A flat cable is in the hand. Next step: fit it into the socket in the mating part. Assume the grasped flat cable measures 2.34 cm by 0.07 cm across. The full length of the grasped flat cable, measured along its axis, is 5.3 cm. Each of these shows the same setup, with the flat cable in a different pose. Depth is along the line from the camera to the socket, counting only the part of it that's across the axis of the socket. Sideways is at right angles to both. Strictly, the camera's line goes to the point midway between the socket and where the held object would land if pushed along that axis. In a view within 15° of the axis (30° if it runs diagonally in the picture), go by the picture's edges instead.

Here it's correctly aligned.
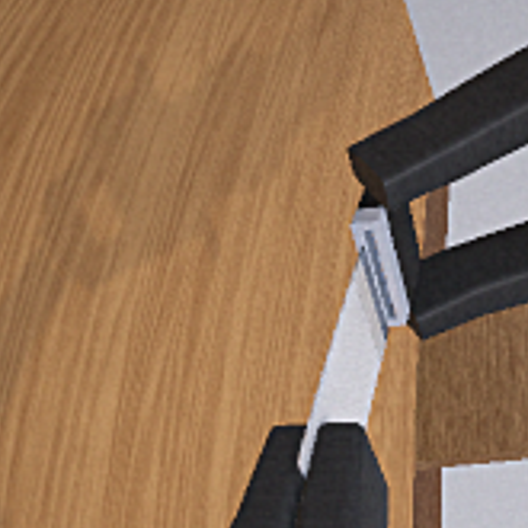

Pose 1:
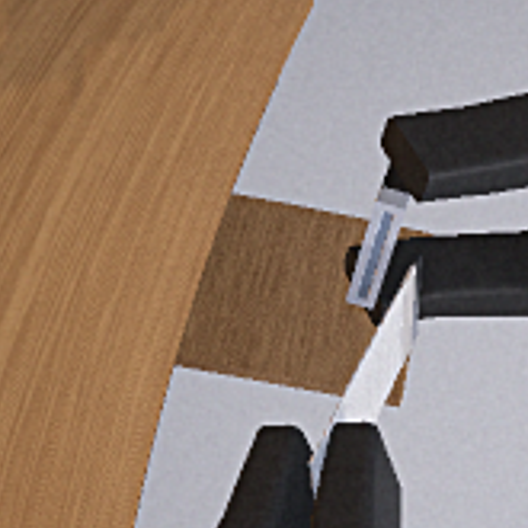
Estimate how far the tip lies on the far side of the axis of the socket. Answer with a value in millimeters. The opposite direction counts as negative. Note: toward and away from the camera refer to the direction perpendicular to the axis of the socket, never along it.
4.8

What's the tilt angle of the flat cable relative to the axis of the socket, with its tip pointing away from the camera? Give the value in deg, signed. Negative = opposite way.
0

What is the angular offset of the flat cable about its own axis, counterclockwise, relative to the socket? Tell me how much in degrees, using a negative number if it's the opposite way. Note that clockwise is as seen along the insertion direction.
13

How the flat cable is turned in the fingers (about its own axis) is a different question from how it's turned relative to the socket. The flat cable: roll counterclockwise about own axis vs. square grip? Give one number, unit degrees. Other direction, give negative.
-14

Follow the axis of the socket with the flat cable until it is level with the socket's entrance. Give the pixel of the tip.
[419, 287]

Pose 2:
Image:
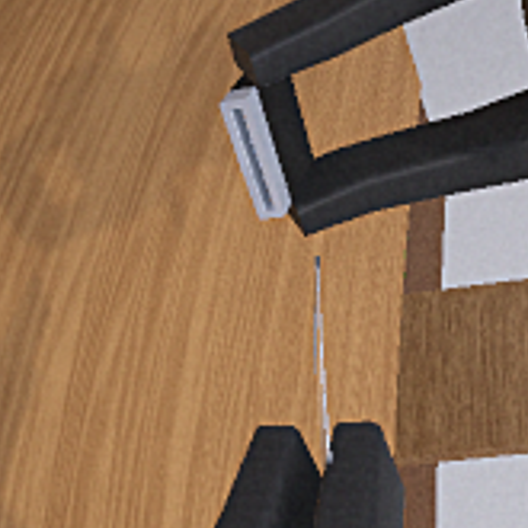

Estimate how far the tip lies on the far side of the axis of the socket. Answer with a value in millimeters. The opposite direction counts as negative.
18.1

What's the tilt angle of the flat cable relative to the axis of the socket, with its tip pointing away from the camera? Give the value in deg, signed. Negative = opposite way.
10

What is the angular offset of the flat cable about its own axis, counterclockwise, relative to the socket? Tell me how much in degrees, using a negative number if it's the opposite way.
-17

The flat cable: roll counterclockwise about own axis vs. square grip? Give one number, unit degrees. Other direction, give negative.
-17

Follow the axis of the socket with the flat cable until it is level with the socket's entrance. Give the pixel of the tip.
[328, 267]

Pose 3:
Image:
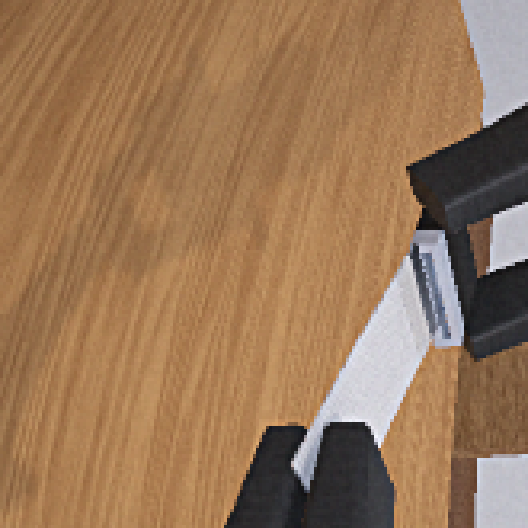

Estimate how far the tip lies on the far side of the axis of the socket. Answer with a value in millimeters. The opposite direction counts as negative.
-5.6

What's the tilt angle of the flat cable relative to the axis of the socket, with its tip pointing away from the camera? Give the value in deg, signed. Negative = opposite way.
-5

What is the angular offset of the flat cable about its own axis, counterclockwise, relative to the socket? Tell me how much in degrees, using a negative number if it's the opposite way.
-1

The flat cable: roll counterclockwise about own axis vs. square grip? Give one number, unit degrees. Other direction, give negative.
0

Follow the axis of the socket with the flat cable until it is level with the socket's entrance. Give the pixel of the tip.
[429, 276]
